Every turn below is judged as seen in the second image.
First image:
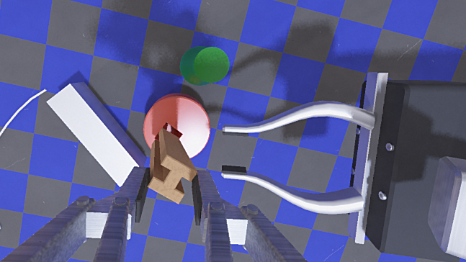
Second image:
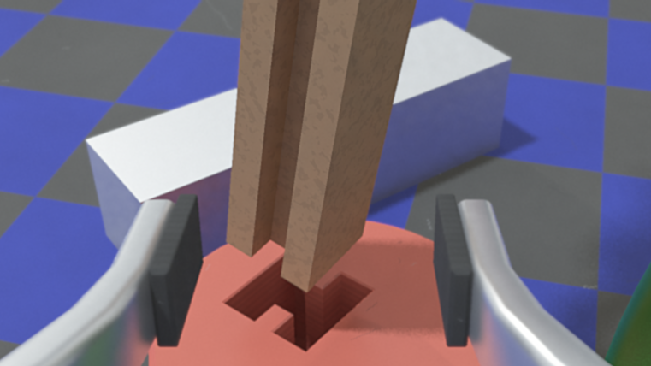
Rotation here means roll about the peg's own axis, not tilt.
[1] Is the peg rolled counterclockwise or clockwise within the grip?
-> clockwise
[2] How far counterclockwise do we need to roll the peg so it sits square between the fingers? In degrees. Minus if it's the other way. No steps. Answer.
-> 27.6
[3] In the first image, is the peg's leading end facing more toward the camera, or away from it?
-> away
